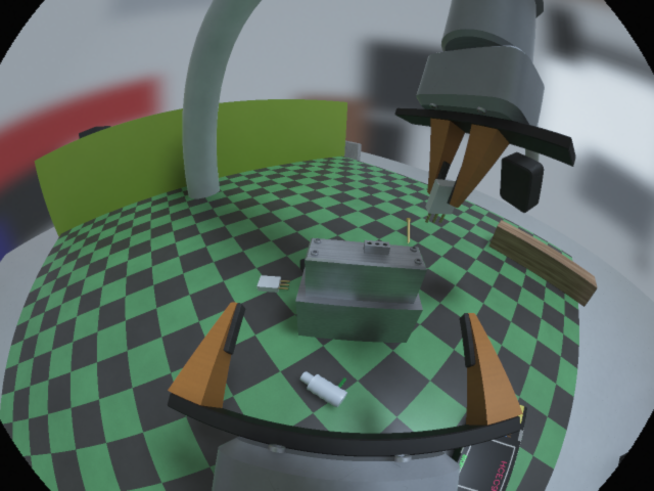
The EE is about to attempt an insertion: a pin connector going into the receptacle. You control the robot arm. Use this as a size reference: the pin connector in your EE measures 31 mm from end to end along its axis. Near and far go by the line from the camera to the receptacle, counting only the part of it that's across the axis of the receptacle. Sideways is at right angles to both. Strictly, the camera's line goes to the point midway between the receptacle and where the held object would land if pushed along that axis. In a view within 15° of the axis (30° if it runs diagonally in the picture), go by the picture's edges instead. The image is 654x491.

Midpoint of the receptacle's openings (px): (377, 243)
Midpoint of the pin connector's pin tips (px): (433, 221)
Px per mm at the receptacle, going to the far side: 0.8
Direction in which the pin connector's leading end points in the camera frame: [0.01, 0.64, 0.77]
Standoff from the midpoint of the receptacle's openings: 18 mm
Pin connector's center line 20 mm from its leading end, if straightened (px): (441, 192)
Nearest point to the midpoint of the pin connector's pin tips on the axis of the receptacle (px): (382, 218)
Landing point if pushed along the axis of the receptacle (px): (426, 245)
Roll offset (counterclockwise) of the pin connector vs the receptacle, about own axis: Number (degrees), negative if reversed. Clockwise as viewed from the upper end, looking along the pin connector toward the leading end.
+6
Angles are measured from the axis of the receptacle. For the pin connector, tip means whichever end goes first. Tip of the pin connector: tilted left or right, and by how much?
Left by 5°
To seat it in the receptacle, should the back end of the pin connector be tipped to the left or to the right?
left
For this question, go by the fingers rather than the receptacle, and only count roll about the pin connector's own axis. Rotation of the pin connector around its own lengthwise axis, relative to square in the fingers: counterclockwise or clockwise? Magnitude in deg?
20° clockwise
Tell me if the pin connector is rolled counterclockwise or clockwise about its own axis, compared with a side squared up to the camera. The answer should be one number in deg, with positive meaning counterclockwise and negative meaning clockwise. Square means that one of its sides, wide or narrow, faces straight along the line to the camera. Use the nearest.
+35
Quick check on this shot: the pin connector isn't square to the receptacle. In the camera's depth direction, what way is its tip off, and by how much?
Away from the camera, 17°
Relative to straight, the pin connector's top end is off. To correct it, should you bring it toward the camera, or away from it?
away
